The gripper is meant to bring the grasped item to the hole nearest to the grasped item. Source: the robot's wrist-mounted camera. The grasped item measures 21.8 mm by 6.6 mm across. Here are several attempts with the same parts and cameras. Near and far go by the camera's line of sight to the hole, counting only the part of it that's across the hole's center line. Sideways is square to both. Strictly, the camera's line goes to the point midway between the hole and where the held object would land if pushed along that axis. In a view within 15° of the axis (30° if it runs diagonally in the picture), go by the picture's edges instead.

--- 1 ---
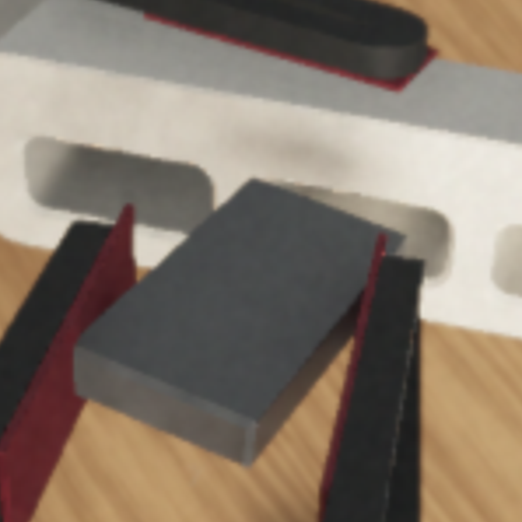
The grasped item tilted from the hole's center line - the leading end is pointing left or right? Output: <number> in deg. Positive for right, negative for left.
11
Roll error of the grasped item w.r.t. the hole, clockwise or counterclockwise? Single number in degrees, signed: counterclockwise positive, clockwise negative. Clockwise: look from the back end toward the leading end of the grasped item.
-4
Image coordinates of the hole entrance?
(350, 233)

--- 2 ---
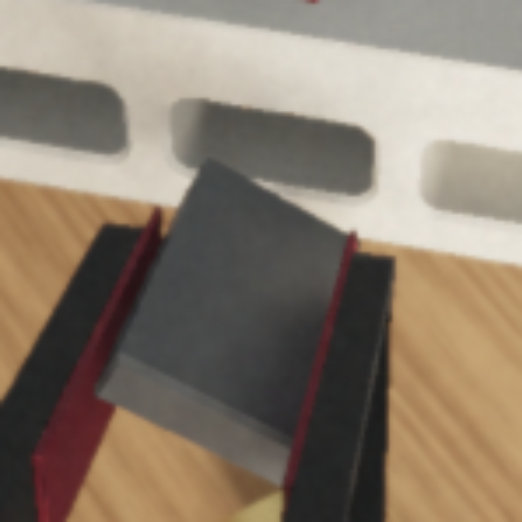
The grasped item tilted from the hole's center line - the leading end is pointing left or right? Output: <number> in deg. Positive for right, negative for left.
-3
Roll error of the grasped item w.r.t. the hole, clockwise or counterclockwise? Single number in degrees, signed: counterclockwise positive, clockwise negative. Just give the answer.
-27
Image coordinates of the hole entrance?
(269, 151)

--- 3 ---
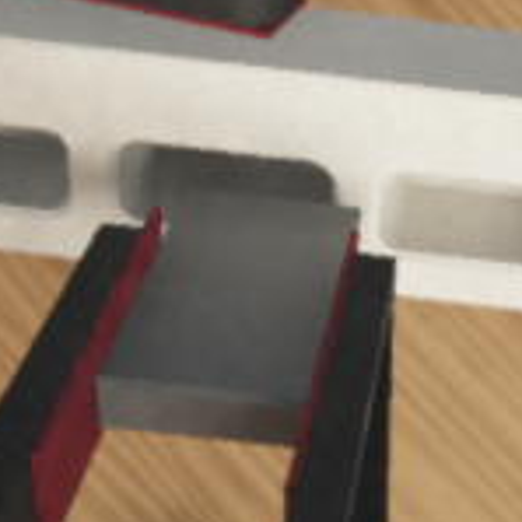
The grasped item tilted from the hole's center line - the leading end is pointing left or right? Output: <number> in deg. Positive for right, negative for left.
0
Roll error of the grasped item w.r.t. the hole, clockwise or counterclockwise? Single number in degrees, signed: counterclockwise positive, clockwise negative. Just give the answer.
0
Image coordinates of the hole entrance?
(222, 195)

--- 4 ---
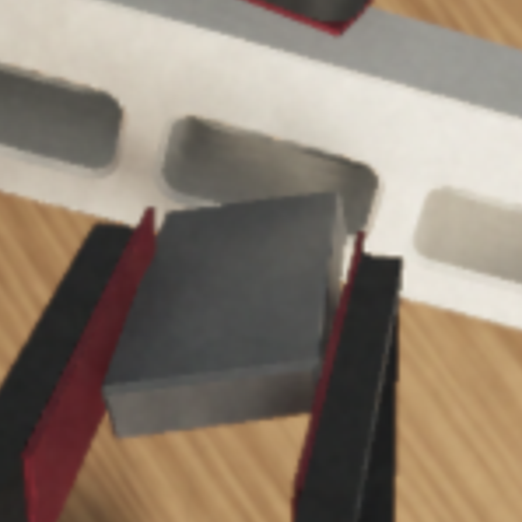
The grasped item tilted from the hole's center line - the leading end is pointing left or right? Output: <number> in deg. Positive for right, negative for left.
-4
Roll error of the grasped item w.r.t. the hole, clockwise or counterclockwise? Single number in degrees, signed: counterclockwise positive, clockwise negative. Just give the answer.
23
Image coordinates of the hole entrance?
(268, 181)
